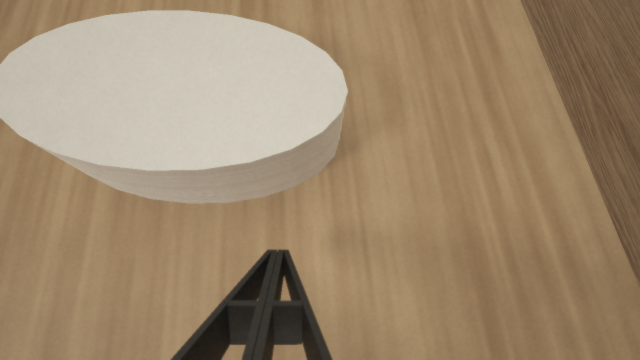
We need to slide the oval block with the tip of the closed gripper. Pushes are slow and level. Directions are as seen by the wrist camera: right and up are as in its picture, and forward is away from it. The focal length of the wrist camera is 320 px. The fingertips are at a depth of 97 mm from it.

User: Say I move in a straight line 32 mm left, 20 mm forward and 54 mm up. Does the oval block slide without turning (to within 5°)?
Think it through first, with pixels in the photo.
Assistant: The push goes from [278, 261] to [198, 100].
In the photo, it goes mostly up.
The center of mass is at [189, 110]. Projected to the push's height, it's at [187, 106].
The push's line passes right of the center of mass.
Pushing up, right of the center of mass, turns it counterclockwise.
Answer: No.
